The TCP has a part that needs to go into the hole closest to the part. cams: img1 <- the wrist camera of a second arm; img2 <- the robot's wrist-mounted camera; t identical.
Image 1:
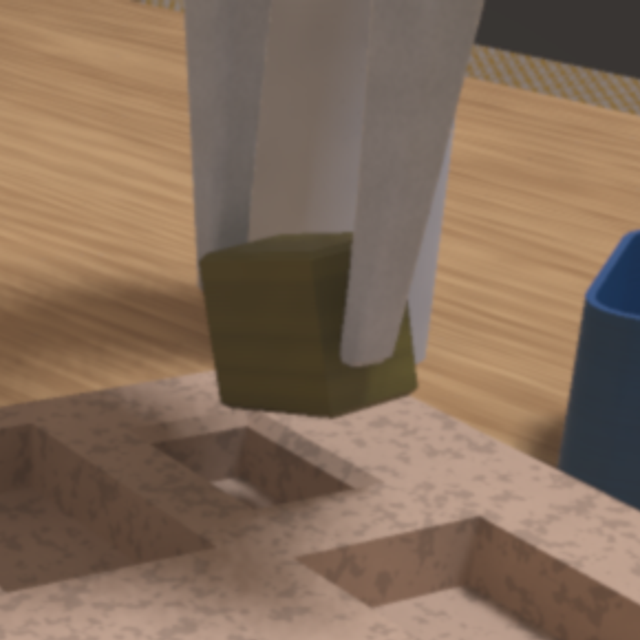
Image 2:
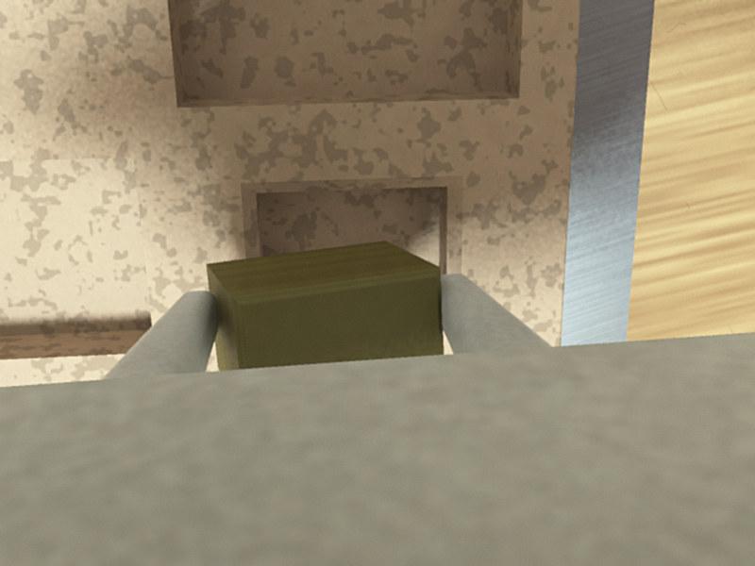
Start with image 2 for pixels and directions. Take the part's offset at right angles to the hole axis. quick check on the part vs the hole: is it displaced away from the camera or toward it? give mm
away from the camera, 4 mm
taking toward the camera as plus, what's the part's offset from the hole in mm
-4 mm
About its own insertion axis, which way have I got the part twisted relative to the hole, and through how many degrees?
Counterclockwise, through 2 degrees.
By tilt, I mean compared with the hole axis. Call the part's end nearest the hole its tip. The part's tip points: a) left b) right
a
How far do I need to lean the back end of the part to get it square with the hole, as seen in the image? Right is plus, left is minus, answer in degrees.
-15°
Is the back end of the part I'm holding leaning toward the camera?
Yes.
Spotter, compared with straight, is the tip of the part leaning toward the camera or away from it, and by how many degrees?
Away from the camera, 5°
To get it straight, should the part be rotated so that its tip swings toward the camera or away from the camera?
Toward the camera
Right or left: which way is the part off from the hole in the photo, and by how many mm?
Left, 8 mm
